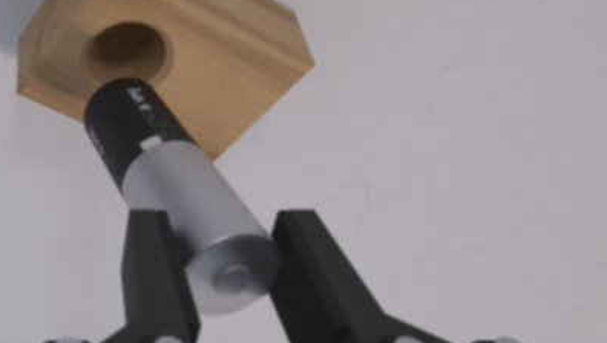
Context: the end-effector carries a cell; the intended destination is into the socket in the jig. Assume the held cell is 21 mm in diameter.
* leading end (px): (120, 112)
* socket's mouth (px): (126, 60)
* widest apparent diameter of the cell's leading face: 80 px
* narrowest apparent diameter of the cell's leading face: 65 px
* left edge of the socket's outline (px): (87, 66)
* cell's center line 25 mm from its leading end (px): (152, 160)
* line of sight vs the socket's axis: 36°
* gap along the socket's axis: 15.9 mm
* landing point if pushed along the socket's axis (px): (117, 76)
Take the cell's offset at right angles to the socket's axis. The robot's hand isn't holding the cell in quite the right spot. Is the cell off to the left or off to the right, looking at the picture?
It's off to the left.
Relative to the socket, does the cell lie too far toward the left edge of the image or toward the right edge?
It lies too far toward the left edge.
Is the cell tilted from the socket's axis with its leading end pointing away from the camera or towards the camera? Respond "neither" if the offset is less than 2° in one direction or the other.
away
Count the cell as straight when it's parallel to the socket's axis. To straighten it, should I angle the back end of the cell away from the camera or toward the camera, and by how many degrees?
Away from the camera, 10 degrees
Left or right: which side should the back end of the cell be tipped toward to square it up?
Left
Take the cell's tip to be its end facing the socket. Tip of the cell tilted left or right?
Left
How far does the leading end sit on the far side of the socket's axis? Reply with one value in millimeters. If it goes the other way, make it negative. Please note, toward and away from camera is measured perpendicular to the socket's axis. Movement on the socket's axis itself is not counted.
4.9
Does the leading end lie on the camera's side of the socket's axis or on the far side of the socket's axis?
far side
